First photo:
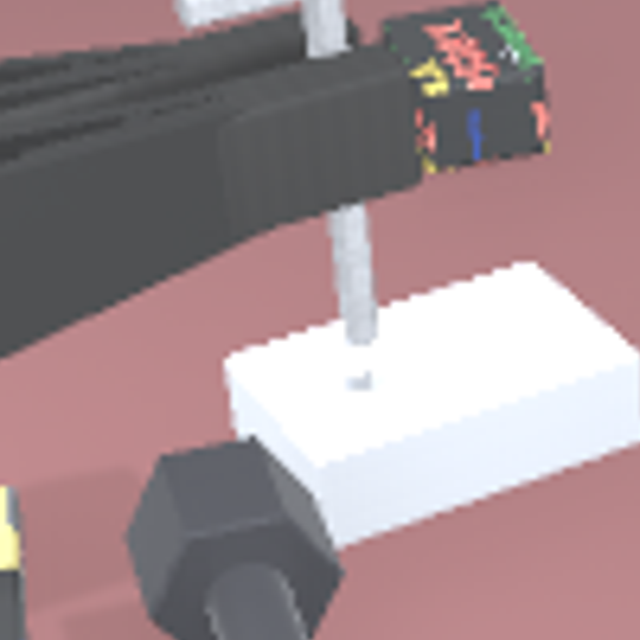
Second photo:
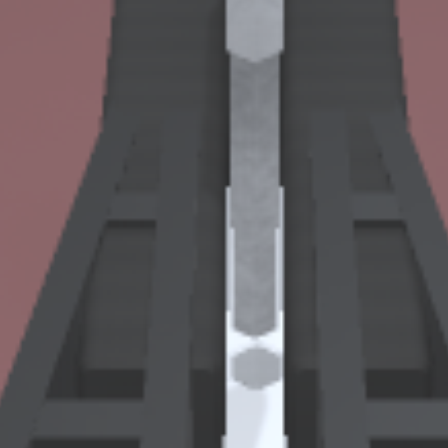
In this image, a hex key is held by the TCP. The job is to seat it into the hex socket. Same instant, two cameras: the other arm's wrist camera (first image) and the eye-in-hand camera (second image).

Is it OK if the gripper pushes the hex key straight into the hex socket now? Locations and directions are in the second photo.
Yes. It's lined up and straight, so push it straight in.

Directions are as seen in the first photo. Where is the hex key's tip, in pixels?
(362, 338)

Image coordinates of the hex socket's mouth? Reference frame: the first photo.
(367, 380)

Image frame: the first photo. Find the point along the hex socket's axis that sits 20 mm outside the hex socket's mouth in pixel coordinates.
(349, 220)

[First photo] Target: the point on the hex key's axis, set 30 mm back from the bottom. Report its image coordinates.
(332, 86)

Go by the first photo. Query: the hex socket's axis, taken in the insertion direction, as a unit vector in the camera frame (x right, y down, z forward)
[0.04, 0.77, 0.63]

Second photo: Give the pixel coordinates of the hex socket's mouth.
(256, 365)

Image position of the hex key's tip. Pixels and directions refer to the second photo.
(254, 321)

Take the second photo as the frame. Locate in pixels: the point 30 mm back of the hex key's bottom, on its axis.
(254, 38)

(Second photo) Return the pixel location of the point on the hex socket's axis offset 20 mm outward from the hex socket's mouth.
(257, 190)

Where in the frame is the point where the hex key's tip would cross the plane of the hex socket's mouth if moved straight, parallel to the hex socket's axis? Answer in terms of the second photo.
(254, 365)

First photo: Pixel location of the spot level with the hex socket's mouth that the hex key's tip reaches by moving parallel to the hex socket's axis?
(366, 379)
